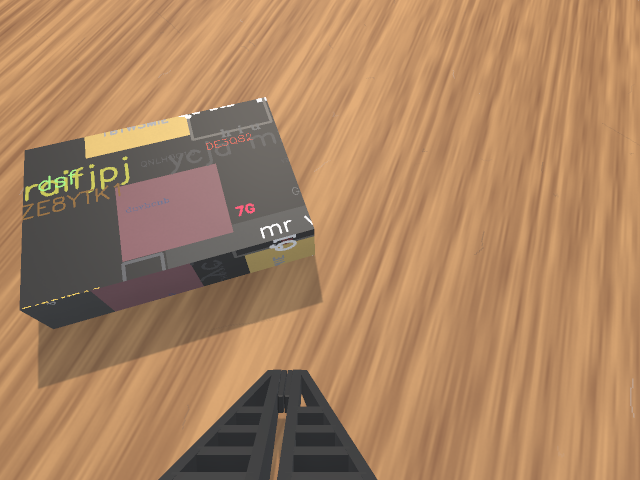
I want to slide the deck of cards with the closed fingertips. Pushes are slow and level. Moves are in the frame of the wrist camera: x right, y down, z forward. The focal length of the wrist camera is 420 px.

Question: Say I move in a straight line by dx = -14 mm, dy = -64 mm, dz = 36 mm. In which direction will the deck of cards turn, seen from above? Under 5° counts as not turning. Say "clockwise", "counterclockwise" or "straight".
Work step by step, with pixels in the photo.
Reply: The push goes from (287, 377) to (258, 188).
In the photo, it goes mostly up.
The center of mass is at (169, 202).
The push's line passes right of the center of mass.
Pushing up, right of the center of mass, turns it counterclockwise.
Answer: counterclockwise
